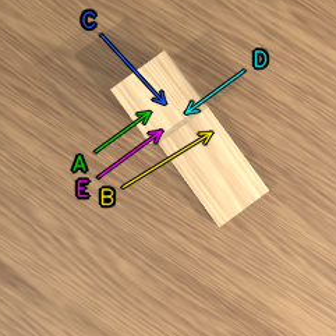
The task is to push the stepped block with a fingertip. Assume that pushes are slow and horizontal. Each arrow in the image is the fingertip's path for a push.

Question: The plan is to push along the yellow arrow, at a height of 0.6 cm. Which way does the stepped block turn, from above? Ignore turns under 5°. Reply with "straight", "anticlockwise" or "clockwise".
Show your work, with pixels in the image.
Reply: The push goes from [122, 187] to [211, 132].
In the image, it goes mostly right.
The center of mass is at [177, 118].
The push's line passes below the center of mass.
Pushing right, below the center of mass, turns it counterclockwise.
Answer: anticlockwise
